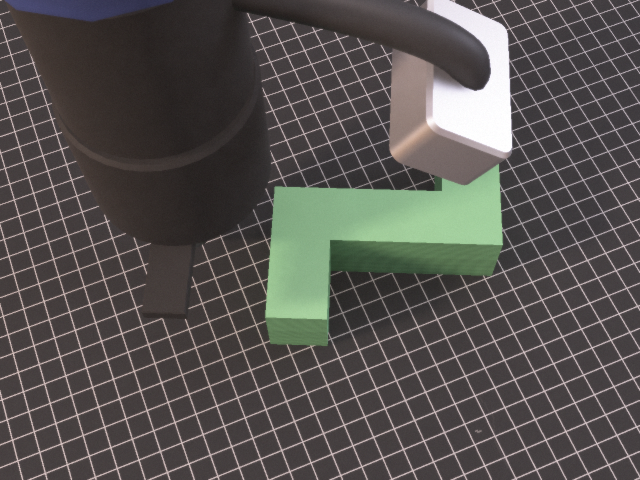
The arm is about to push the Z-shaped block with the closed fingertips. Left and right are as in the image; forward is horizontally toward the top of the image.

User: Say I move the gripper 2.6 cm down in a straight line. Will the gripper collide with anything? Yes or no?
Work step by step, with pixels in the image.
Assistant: Path of the gripper's tip: [201, 233] to [208, 257]
Height above the table: 0.8 cm to -1.8 cm
After 0.9 cm, a finger hits the table at [209, 241].
Answer: Yes
